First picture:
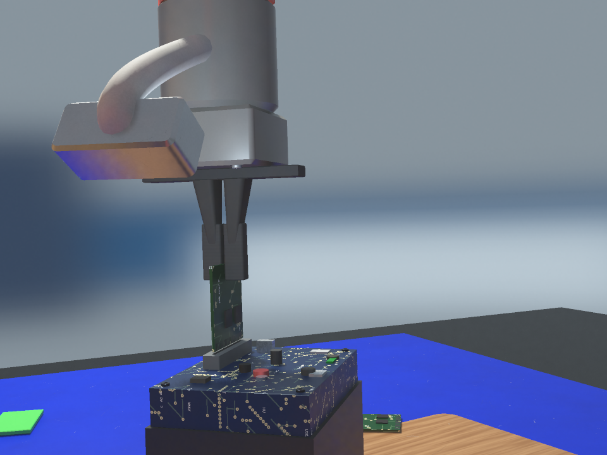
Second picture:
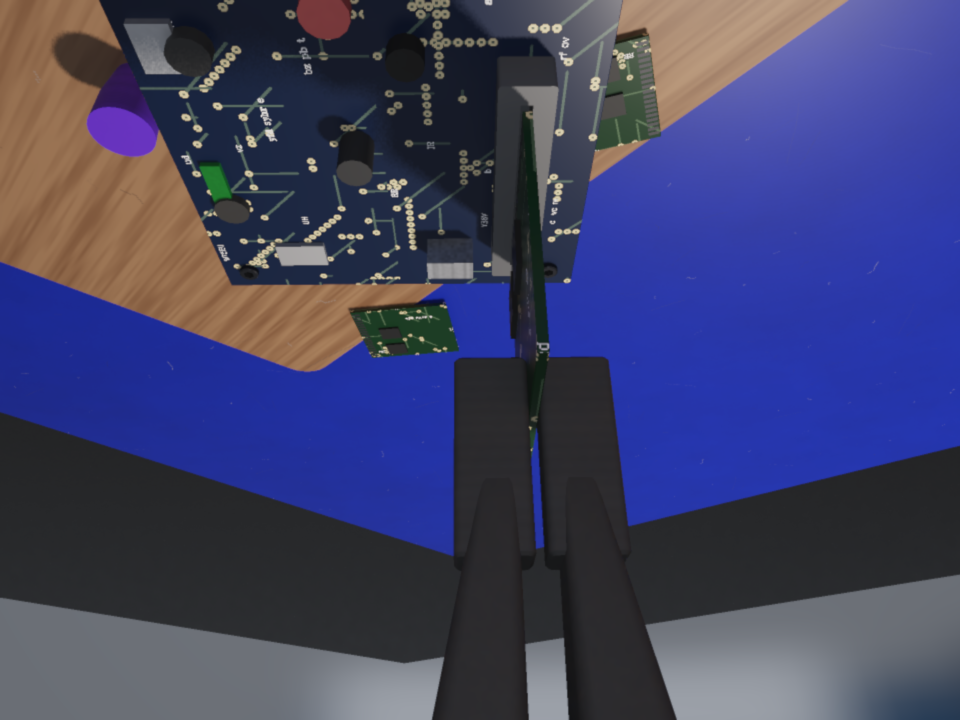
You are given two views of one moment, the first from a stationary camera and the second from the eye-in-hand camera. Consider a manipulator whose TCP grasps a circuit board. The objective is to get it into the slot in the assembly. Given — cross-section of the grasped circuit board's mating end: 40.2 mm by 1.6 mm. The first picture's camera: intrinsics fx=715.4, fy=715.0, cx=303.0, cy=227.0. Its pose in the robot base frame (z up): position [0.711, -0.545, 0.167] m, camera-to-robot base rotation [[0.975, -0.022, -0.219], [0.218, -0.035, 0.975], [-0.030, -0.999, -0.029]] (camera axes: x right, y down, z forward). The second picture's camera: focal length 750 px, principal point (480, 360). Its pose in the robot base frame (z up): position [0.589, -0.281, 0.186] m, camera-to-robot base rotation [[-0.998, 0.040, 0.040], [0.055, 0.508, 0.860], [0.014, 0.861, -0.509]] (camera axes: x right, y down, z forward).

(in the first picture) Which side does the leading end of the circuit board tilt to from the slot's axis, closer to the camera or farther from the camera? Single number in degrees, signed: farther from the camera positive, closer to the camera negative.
0
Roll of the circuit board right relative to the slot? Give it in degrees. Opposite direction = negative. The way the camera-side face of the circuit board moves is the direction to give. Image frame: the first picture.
0
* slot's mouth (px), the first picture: (228, 346)
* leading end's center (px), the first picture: (228, 344)
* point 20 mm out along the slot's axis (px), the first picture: (227, 309)
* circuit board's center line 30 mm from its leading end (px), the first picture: (226, 289)
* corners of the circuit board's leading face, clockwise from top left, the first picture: (212, 352), (240, 337), (243, 337), (215, 352)
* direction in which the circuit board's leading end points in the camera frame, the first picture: [0.03, 1.00, 0.03]
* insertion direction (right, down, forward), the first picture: [0.03, 1.00, 0.03]
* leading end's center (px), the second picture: (520, 199)
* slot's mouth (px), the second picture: (520, 195)
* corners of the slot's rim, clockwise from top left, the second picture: (520, 105), (533, 105), (519, 265), (509, 265)
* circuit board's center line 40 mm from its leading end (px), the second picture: (531, 397)
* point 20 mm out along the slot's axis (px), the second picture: (525, 285)
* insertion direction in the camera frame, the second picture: [-0.01, -0.86, 0.51]
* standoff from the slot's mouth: 1.1 mm
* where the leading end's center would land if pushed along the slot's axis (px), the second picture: (520, 195)
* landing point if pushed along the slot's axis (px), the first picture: (228, 346)
